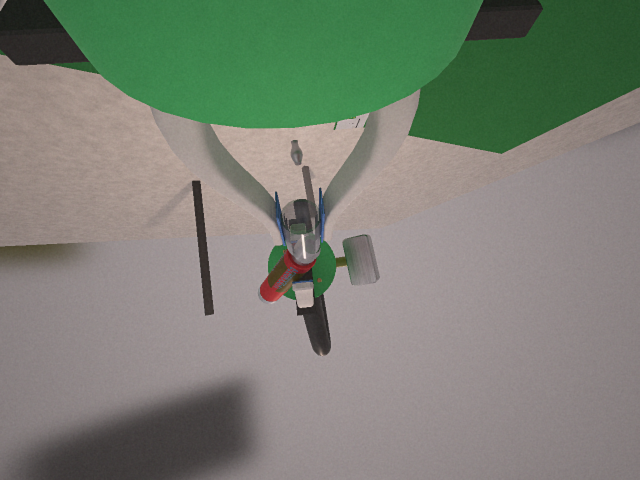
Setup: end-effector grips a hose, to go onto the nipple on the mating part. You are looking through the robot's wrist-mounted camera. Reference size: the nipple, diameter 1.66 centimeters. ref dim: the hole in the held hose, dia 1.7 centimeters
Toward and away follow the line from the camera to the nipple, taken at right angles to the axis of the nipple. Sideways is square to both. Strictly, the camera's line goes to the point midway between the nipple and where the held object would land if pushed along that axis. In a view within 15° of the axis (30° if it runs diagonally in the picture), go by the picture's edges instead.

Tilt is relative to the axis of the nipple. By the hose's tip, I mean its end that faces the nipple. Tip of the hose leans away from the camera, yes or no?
Yes

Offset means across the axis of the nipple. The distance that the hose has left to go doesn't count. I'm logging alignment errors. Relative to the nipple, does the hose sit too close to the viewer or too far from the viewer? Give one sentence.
It sits too close to the viewer.

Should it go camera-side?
No.

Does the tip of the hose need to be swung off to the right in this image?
No.

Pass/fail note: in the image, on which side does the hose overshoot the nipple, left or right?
Left

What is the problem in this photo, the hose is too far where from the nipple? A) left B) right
A
